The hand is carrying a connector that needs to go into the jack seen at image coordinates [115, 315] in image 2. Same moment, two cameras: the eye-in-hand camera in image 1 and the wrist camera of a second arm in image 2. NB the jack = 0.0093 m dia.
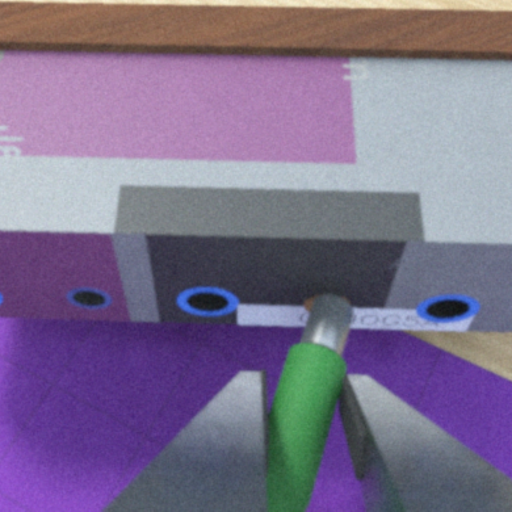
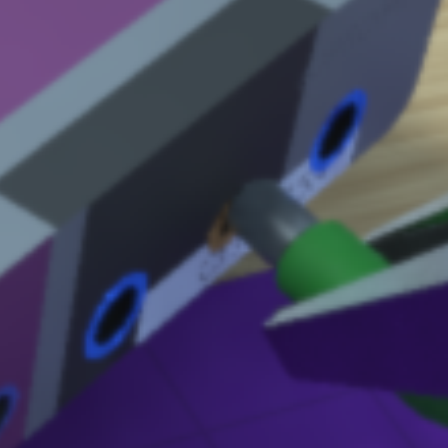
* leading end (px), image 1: (334, 302)
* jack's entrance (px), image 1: (207, 301)
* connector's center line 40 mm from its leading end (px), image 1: (280, 482)
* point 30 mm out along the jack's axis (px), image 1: (200, 439)
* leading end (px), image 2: (246, 200)
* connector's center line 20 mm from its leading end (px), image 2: (340, 283)
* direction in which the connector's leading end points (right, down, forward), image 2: [-0.48, -0.63, 0.61]
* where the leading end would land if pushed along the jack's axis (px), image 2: (240, 197)
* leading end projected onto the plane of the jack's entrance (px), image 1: (334, 298)
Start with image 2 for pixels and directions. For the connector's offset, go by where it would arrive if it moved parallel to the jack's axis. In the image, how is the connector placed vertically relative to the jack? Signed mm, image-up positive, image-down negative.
+22.0 mm
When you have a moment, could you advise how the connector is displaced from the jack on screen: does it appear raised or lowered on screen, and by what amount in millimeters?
Raised, 22.0 mm
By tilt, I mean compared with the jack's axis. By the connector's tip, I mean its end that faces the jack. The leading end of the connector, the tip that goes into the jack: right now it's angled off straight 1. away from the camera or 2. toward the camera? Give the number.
1
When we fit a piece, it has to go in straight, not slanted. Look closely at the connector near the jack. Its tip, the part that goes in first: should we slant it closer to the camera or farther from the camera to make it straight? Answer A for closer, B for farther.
A
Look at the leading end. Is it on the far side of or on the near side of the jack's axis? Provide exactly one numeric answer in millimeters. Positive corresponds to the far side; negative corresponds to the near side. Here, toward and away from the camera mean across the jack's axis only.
16.0
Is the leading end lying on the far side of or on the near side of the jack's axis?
far side
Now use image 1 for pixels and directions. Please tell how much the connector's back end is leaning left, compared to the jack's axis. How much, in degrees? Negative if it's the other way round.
17
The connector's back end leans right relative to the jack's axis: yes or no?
no
